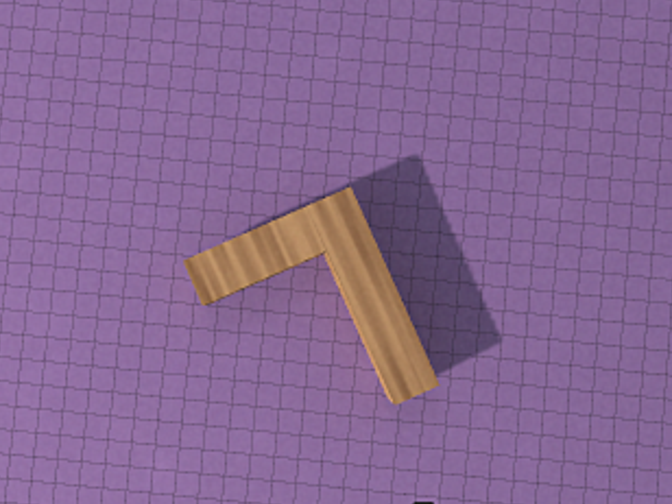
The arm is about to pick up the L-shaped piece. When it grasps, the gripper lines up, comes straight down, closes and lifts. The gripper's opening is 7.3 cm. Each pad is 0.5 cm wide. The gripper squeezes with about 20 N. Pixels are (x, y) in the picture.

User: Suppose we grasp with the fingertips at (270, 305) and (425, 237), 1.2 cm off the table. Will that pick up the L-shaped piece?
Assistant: Yes.
